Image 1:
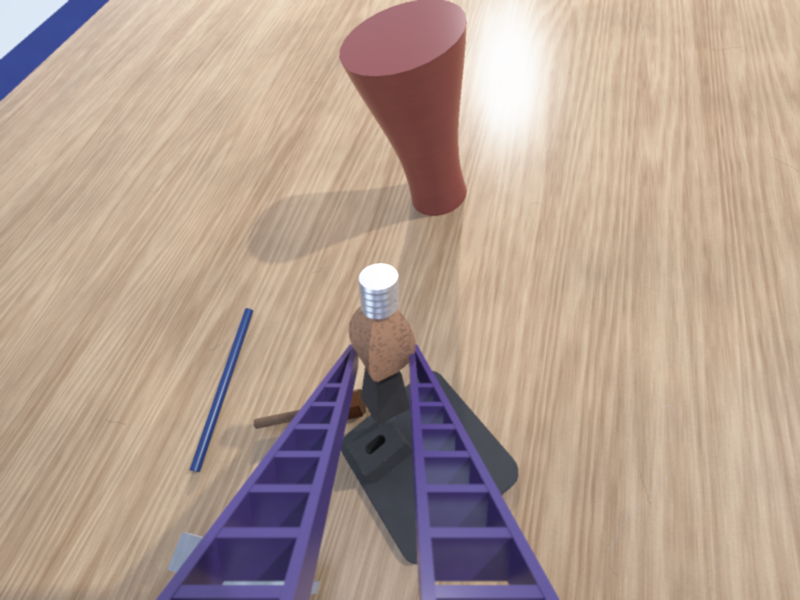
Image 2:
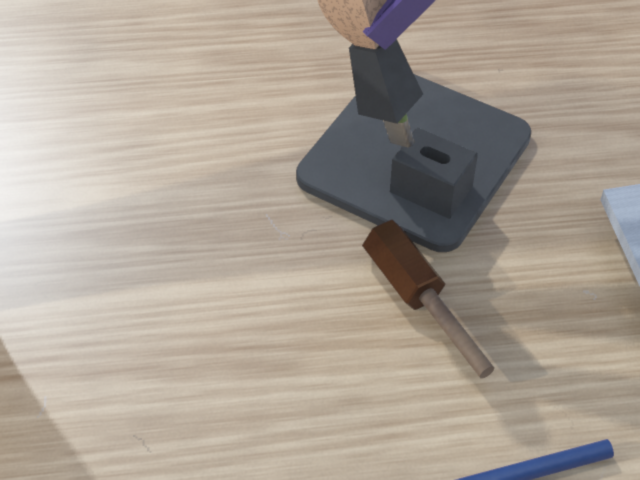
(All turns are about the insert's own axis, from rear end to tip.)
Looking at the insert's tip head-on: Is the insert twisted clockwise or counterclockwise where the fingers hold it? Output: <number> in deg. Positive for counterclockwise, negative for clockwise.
-30
